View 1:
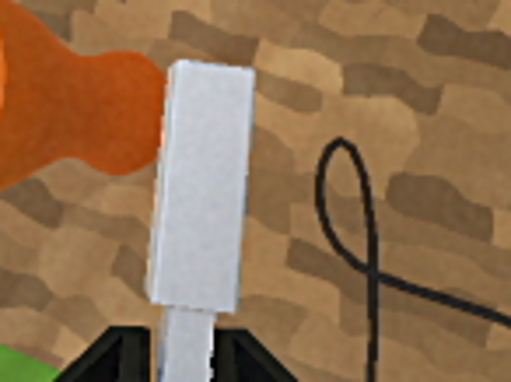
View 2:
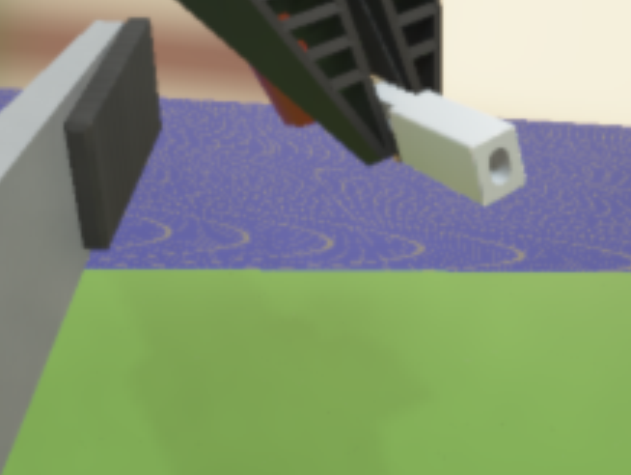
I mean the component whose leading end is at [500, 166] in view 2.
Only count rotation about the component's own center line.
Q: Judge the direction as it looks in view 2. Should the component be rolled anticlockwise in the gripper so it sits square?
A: No
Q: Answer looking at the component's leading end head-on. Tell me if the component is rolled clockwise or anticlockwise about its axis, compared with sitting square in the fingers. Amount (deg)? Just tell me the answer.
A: Anticlockwise, 5°
